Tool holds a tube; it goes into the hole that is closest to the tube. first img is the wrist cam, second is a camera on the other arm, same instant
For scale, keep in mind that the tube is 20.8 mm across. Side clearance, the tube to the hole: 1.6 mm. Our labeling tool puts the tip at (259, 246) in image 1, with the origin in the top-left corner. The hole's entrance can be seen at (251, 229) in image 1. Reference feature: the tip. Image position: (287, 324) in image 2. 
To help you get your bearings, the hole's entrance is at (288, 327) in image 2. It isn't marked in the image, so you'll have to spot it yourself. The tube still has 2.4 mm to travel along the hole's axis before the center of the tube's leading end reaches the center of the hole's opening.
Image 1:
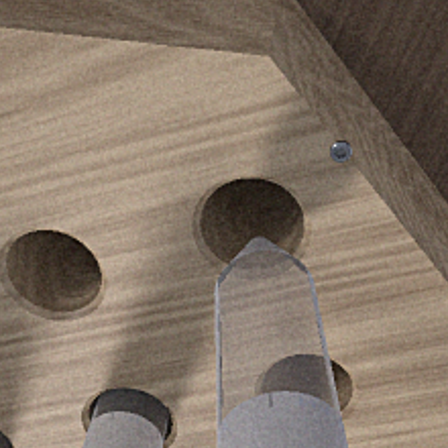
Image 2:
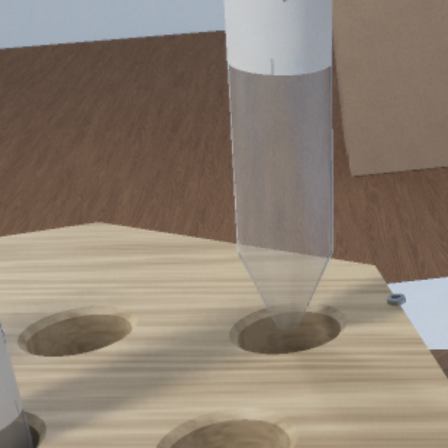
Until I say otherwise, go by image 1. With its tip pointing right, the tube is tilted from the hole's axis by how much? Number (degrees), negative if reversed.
-7
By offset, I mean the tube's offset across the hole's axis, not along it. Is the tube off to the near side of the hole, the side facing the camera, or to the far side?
far
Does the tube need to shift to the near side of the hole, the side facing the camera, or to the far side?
near
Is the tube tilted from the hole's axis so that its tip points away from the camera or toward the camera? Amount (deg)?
Away, 1°
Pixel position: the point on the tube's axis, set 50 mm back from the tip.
(276, 395)
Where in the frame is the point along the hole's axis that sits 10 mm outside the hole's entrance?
(248, 252)
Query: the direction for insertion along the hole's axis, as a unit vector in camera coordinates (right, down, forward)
[0.11, -0.60, 0.79]
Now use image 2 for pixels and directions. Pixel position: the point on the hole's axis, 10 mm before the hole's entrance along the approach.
(282, 287)
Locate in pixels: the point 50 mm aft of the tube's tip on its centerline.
(281, 112)
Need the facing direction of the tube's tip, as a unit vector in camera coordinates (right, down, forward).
[-0.06, 0.88, 0.47]
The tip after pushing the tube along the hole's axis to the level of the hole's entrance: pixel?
(289, 333)
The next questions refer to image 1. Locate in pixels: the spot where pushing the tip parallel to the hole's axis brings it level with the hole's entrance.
(260, 241)
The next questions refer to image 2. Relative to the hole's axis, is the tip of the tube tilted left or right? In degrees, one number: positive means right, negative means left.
-6
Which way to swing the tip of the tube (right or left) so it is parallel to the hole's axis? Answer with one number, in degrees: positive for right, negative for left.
6
